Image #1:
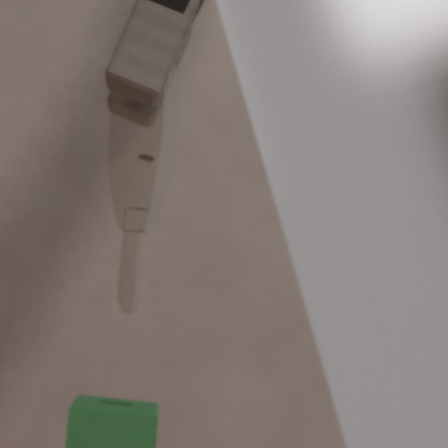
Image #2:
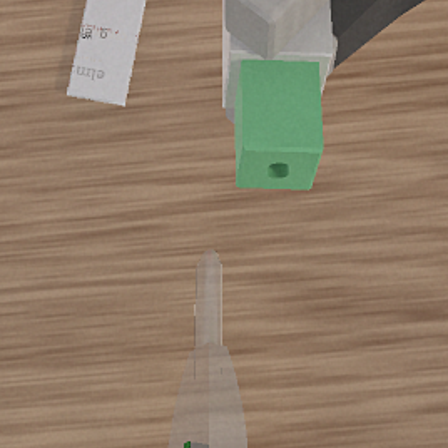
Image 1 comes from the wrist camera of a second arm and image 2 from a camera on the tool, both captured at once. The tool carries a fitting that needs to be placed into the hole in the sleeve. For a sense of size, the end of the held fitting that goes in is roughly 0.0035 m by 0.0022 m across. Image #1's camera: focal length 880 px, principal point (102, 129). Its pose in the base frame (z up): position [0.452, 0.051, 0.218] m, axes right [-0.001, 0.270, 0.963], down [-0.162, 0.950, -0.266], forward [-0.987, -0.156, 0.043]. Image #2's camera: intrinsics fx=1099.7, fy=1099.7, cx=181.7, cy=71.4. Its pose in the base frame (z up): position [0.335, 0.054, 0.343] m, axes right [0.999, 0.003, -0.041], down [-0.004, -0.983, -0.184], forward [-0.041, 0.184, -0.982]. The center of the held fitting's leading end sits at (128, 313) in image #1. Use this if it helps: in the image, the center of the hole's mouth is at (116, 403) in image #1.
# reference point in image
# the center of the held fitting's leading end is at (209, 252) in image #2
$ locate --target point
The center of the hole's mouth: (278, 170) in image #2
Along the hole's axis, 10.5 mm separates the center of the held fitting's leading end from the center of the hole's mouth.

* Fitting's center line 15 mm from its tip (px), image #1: (138, 200)
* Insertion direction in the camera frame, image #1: [-0.09, 0.98, -0.16]
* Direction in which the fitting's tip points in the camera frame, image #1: [-0.09, 0.98, -0.17]
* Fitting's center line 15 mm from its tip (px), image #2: (207, 388)
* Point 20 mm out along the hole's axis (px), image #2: (283, 339)
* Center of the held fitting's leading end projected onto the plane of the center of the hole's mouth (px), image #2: (209, 167)
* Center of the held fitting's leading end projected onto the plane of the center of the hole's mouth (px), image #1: (121, 394)
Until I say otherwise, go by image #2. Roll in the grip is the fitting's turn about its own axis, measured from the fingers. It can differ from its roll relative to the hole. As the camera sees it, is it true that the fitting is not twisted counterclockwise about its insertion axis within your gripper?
Yes
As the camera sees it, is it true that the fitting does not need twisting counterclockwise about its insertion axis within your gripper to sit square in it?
No
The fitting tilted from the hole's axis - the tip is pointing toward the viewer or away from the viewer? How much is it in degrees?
0.1° toward
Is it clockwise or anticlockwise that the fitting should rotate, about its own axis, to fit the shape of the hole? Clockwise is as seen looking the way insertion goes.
Anticlockwise
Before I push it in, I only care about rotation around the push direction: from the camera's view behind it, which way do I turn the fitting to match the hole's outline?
Counterclockwise
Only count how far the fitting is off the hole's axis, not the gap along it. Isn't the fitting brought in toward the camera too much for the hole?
Yes
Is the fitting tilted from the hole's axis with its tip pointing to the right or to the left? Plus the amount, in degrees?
0.4° right
